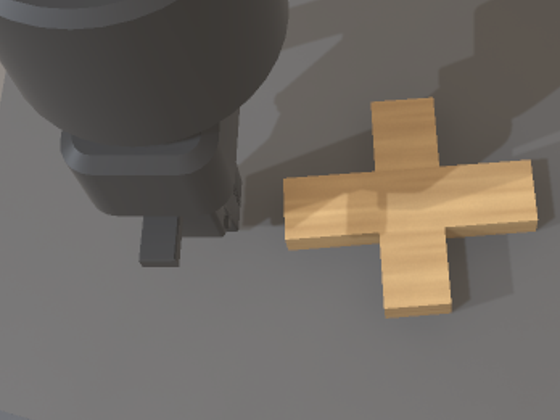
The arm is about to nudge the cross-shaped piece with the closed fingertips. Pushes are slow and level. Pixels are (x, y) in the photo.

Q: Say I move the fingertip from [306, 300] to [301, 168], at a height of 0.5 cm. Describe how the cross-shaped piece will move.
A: It slides, and turns clockwise by about 40° (seen from above).
